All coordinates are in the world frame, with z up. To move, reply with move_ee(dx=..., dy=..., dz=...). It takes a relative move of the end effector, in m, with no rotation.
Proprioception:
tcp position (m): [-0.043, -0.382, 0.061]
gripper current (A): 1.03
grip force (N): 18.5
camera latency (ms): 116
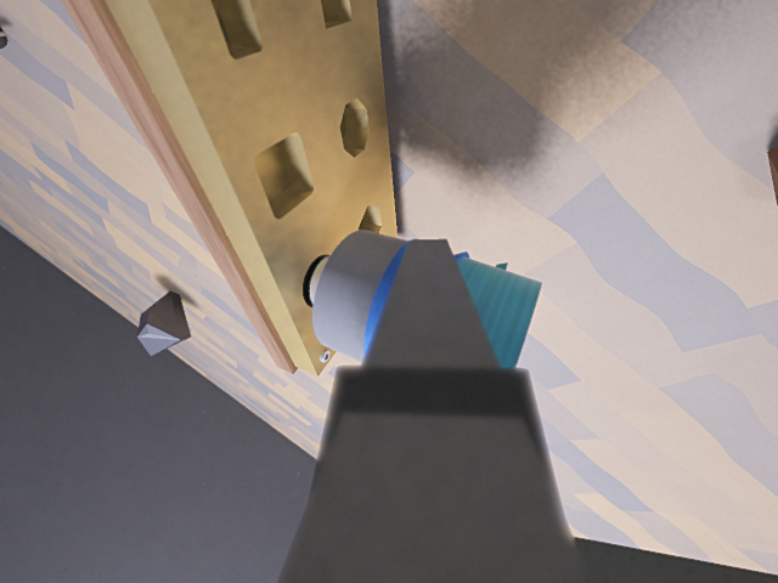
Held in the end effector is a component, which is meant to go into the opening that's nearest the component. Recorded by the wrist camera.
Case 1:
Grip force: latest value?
18.5 N
